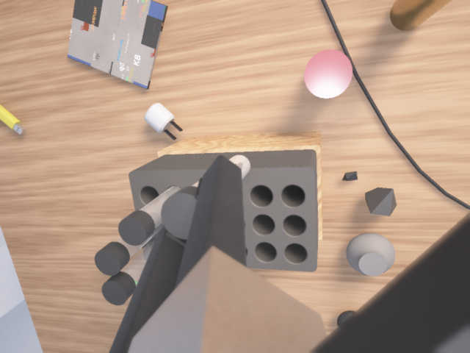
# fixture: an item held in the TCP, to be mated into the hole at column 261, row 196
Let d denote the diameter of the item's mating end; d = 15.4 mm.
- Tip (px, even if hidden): [239, 165]
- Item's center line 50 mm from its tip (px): [222, 181]
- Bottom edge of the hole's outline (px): [260, 207]
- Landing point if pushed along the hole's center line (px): [239, 165]

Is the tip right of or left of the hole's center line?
Left

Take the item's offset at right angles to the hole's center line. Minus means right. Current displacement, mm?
15.6 mm

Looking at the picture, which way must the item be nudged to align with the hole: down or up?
Down

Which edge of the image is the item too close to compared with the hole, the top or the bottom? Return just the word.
top

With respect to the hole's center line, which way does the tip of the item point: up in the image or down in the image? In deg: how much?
Down, 5°

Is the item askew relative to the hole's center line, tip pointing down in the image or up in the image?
Down
